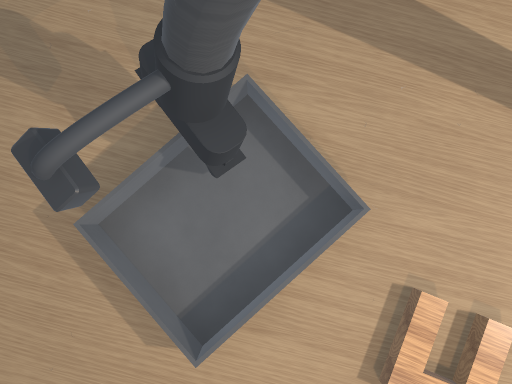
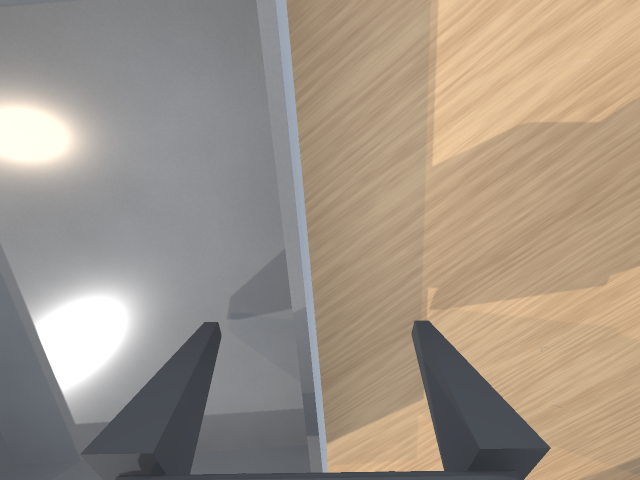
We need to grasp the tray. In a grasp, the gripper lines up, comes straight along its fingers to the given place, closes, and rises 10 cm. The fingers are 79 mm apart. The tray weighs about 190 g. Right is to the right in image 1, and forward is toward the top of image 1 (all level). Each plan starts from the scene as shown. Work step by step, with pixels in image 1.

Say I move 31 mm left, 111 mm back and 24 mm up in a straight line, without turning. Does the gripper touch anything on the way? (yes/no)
Path of the gripper's tip: (188, 136) to (146, 255)
Height above the table: 10 mm to 34 mm
After 75 mm, a finger hits the tray at (143, 163).
Answer: yes

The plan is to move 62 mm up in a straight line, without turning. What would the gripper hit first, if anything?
Path of the gripper's tip: (188, 136) to (174, 120)
Height above the table: 10 mm to 71 mm
Nothing is in the way.
Answer: Nothing

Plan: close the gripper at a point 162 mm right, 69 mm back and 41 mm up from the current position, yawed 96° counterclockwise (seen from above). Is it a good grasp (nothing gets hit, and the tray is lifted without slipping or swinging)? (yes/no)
Open fingertips: (337, 239) and (405, 175)
Their height above the table: 51 mm
Way in: clear.
Between the pads: nothing. They close 8 mm short of it.
Answer: no
